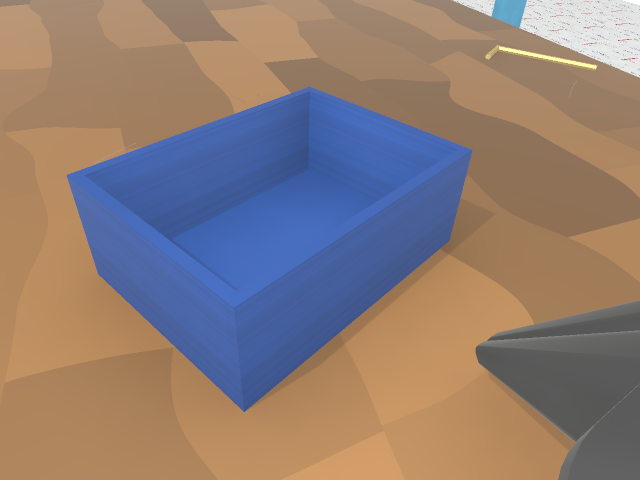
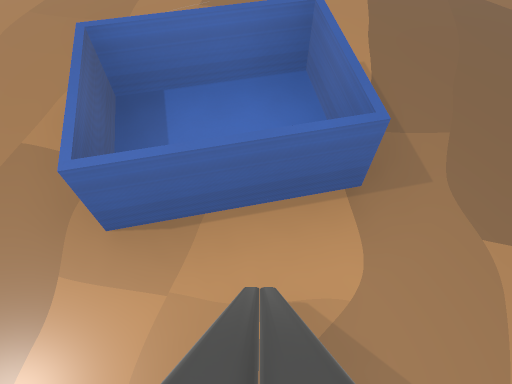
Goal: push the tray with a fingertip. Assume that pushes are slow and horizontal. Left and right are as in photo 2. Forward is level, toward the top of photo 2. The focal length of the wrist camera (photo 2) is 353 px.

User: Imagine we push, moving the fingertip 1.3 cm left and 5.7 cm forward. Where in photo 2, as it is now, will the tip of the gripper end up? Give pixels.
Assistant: (228, 159)

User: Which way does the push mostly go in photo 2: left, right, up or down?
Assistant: up

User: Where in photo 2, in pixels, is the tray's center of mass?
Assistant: (221, 113)

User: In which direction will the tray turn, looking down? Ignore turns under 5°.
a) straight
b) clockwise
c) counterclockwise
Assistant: a
